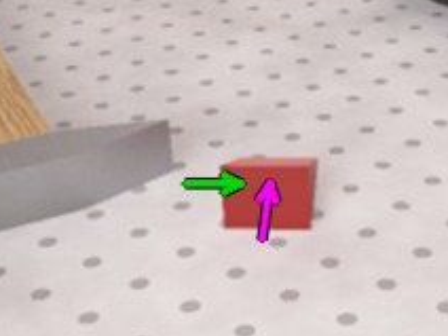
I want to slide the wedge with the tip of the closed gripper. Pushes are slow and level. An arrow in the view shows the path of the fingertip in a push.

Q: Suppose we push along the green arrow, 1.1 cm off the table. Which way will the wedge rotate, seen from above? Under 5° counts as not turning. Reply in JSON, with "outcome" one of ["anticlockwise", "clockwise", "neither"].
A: {"outcome": "neither"}
